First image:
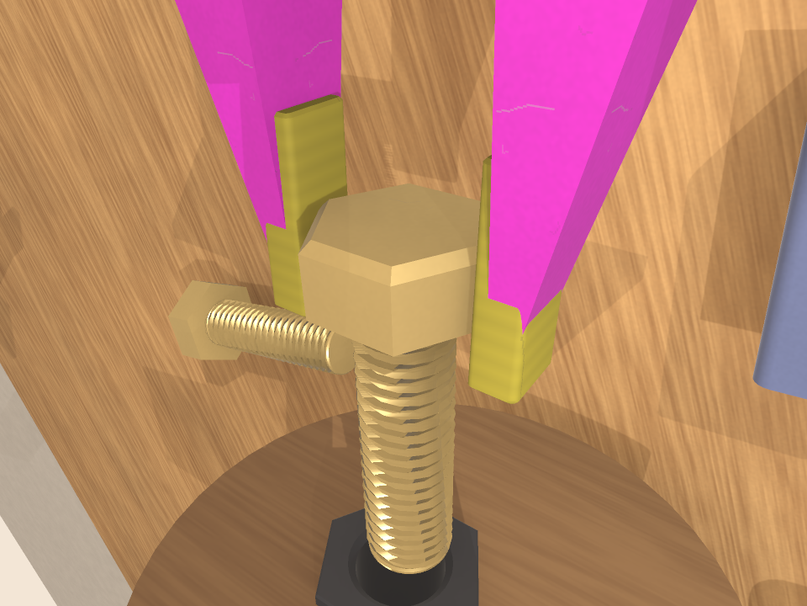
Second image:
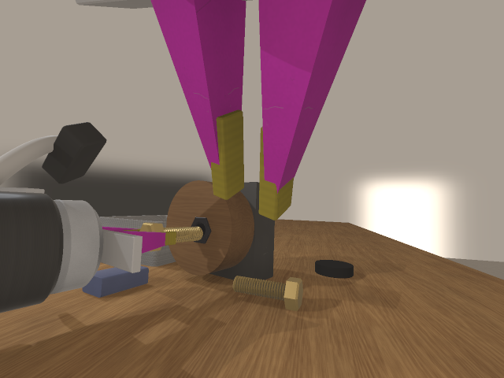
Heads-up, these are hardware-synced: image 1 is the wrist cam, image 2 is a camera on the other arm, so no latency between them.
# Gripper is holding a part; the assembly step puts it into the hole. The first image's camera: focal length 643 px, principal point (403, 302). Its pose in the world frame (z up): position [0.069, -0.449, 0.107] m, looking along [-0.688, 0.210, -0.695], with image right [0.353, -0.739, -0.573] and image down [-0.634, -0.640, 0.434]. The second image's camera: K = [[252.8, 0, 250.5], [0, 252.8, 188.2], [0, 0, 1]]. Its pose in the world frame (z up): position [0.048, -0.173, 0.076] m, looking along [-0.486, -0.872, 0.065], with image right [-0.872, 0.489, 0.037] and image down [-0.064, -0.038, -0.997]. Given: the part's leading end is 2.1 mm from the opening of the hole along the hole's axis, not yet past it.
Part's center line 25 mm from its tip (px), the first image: (407, 442)
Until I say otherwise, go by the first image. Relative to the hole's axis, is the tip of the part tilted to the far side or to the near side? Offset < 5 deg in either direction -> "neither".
neither
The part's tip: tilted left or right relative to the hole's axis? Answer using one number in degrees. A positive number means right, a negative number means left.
1
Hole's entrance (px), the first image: (400, 560)
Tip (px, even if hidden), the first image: (409, 538)
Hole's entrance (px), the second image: (199, 230)
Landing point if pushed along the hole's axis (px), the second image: (199, 233)
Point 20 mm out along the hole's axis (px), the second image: (185, 231)
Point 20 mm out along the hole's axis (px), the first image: (400, 485)
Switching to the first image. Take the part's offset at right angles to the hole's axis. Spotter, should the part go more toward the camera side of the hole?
Yes
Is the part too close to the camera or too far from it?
Too far
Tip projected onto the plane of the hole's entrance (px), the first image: (409, 545)
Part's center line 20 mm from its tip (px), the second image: (184, 234)
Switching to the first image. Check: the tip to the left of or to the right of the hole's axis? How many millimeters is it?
Right, 2 mm
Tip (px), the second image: (198, 233)
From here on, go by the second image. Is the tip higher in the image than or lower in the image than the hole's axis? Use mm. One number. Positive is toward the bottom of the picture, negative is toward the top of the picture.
4
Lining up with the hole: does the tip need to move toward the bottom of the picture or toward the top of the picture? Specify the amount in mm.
Up, 4 mm
